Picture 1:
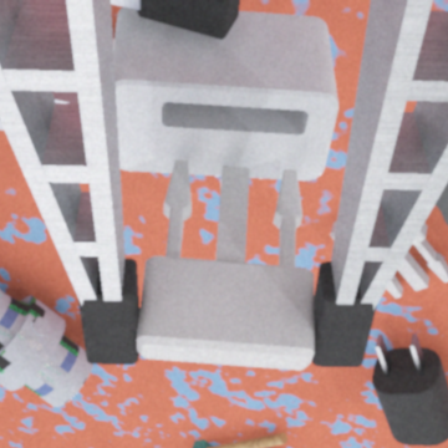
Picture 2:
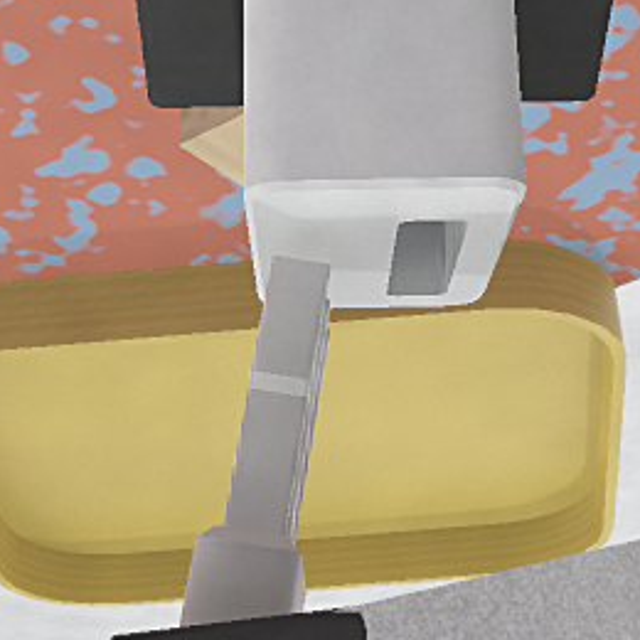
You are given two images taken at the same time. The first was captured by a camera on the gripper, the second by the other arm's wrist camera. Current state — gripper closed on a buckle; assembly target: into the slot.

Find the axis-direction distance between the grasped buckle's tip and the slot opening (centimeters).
0.26
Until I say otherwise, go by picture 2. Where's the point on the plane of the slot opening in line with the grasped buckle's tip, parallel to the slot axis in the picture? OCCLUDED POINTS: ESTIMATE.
[303, 266]
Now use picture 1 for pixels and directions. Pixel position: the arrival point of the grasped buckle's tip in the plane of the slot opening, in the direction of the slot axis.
[235, 162]
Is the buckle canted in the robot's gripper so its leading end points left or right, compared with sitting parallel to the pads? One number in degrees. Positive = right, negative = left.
+3.3
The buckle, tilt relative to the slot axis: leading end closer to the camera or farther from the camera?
closer
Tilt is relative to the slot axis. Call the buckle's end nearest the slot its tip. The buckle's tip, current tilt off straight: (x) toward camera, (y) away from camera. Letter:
x
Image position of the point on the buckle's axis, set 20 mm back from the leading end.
[229, 268]
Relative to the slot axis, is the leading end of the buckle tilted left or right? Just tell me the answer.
right
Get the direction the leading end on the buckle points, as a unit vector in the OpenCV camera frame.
[0.05, -0.89, 0.46]
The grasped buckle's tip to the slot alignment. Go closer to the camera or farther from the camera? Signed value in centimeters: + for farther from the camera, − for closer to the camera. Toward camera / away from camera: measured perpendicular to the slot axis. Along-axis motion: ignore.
-0.99
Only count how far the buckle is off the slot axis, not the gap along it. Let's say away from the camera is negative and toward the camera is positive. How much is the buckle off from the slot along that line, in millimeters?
-9.9 mm
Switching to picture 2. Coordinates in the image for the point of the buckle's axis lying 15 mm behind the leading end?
[270, 485]
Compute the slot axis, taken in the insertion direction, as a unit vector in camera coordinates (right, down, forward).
[-0.03, -0.93, 0.38]
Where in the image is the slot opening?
[424, 261]
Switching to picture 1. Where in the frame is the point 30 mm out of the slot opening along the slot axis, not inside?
[237, 249]
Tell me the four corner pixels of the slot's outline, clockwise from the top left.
[162, 101], [309, 111], [304, 135], [161, 126]
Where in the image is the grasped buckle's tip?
[235, 172]
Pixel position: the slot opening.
[234, 118]
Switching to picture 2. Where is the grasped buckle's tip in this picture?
[303, 298]
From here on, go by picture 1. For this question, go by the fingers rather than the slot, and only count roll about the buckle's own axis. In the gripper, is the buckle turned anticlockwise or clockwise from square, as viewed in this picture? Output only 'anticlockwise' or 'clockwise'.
clockwise
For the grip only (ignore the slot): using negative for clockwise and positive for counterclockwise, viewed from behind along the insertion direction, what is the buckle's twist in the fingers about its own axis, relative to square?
-1.7°
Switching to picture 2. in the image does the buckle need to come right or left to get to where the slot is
right
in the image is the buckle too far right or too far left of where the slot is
too far left
